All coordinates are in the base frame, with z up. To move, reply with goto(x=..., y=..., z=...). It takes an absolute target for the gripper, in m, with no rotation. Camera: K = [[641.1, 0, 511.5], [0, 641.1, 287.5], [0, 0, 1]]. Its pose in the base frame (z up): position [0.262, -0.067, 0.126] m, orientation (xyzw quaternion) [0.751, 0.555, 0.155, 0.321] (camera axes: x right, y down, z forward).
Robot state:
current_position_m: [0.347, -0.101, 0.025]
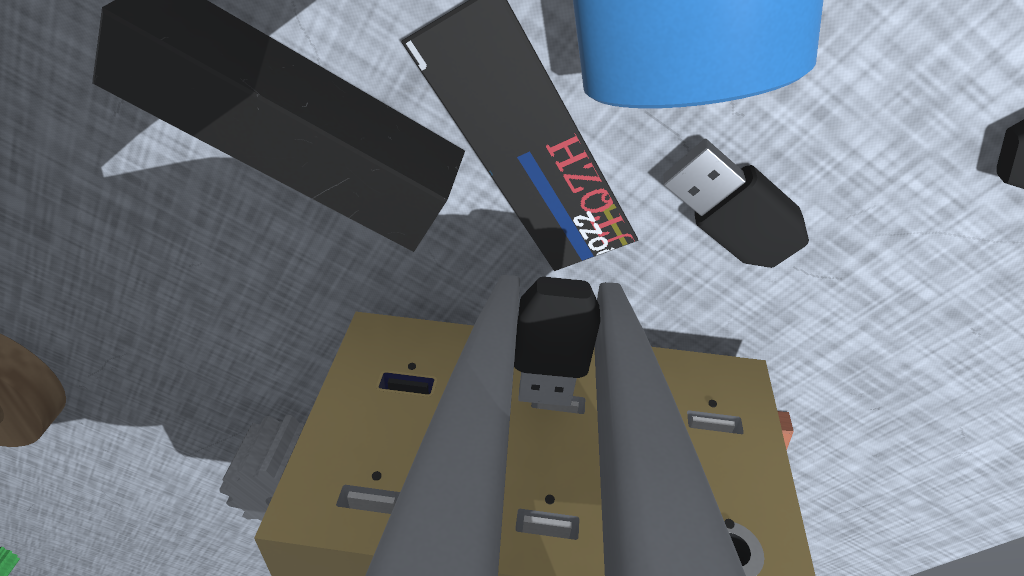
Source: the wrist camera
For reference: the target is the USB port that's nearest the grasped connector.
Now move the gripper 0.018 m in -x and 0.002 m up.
goto(x=0.329, y=-0.101, z=0.027)
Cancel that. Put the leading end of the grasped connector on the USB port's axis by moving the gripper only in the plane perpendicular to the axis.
goto(x=0.348, y=-0.098, z=0.024)
